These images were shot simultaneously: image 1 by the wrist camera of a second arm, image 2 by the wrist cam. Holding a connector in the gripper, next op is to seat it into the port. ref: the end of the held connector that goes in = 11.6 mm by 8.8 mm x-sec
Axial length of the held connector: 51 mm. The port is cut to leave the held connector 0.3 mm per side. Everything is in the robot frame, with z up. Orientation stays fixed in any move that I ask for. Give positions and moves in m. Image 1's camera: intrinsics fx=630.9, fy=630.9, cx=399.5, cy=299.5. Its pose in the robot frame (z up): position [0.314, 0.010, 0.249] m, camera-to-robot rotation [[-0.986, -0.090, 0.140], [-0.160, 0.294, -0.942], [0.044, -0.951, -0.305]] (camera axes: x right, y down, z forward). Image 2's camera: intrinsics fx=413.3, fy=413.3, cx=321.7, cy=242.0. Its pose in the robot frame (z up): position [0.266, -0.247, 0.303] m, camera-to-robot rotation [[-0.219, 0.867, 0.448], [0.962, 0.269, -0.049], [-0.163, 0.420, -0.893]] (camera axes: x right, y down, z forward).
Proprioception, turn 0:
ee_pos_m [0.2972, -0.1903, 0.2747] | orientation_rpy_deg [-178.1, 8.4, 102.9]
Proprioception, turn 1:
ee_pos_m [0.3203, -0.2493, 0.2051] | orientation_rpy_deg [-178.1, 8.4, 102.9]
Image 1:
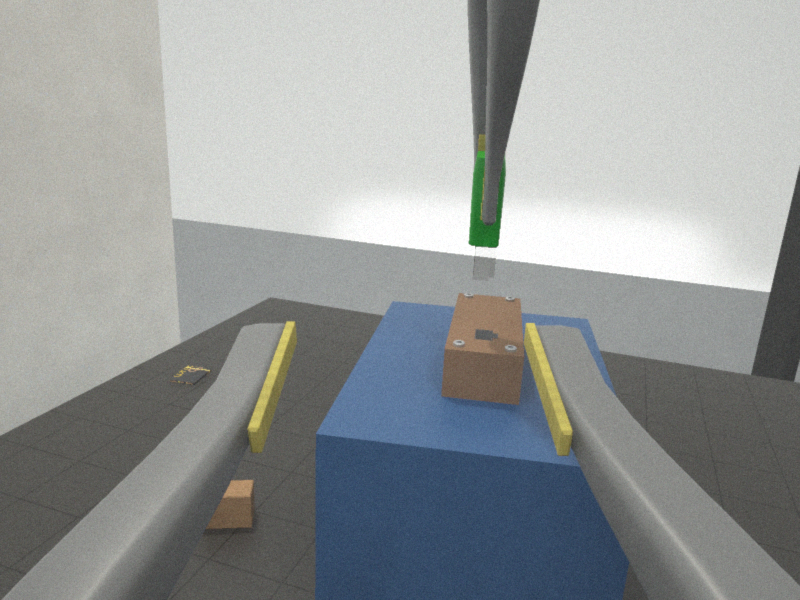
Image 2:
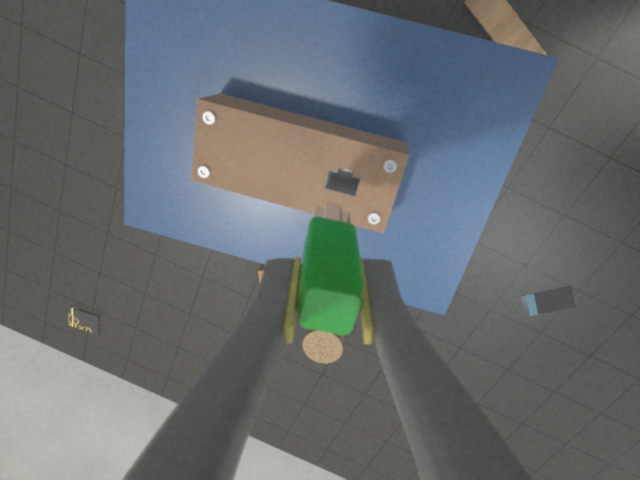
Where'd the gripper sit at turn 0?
[0.2972, -0.1903, 0.2747]
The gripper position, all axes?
[0.3203, -0.2493, 0.2051]
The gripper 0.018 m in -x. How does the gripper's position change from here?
[-0.0180, 0.0000, 0.0000]
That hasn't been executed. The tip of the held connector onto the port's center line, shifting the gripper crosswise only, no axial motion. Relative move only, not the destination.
[-0.0035, 0.0000, 0.0000]
